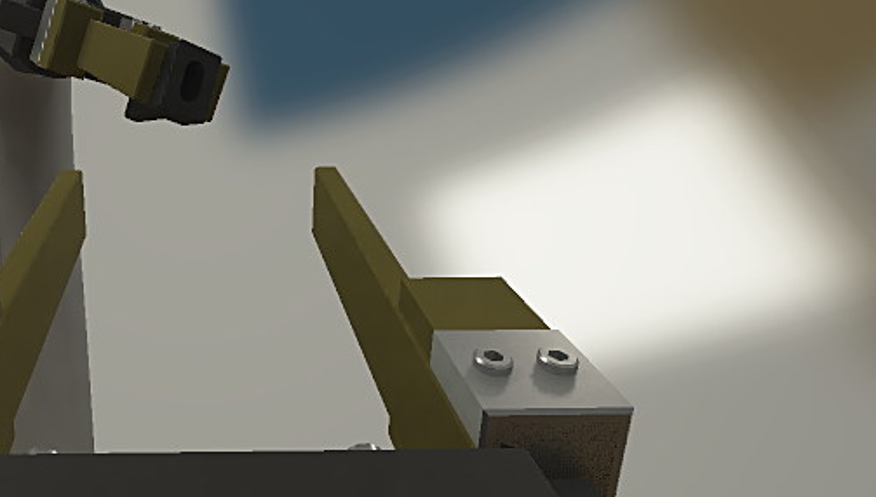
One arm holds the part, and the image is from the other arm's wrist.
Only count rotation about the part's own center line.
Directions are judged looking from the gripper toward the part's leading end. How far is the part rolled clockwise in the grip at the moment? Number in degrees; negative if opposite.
-5
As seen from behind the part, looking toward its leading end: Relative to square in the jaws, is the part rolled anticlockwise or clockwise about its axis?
Anticlockwise
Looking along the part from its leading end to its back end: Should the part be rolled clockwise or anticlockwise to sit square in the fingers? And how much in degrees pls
Anticlockwise, 5 deg
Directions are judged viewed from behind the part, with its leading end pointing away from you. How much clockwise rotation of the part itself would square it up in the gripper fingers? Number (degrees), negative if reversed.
5
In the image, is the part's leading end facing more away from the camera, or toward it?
Toward
